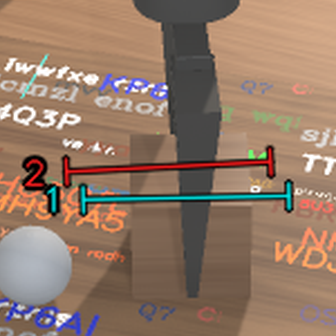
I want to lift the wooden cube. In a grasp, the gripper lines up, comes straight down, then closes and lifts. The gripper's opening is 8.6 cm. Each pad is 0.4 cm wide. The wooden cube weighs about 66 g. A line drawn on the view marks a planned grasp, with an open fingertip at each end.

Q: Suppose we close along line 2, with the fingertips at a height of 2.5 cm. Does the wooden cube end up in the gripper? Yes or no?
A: No
